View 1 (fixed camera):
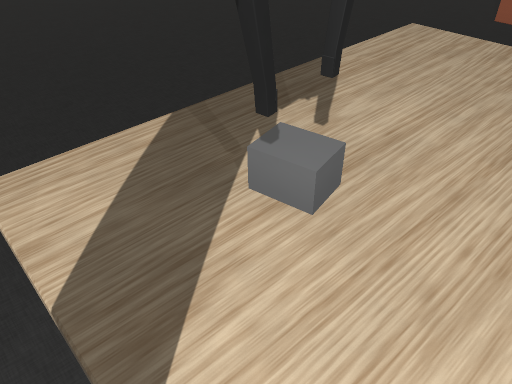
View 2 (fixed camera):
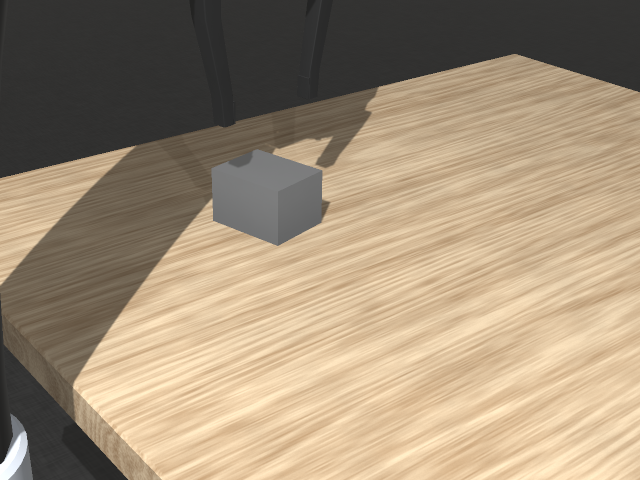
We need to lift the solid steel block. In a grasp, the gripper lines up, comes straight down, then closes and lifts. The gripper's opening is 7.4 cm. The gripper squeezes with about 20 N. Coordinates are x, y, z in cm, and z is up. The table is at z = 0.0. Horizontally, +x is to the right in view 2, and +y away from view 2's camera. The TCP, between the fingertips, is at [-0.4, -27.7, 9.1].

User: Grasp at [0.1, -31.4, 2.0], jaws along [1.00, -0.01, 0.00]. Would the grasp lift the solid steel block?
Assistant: No.
